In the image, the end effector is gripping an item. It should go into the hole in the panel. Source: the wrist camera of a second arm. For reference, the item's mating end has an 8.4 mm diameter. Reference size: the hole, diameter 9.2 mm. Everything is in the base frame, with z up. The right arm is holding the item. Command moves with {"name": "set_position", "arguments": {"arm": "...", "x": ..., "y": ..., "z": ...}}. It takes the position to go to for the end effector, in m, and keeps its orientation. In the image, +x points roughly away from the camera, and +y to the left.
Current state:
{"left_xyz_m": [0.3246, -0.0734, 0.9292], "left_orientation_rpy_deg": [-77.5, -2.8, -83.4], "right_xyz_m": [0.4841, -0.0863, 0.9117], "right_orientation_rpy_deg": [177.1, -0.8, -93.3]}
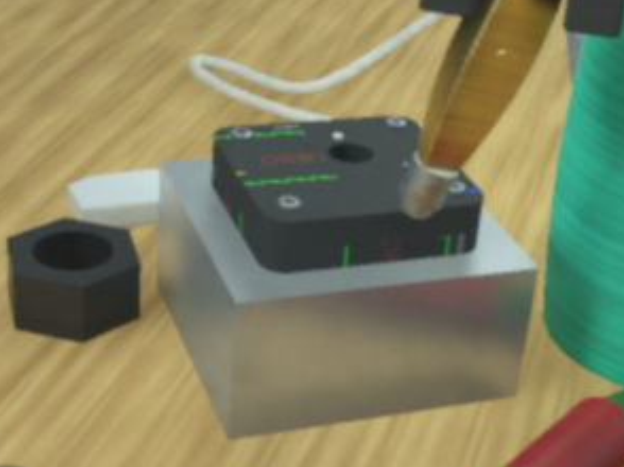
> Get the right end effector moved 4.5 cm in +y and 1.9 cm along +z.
{"name": "set_position", "arguments": {"arm": "right", "x": 0.4841, "y": -0.0413, "z": 0.9307}}
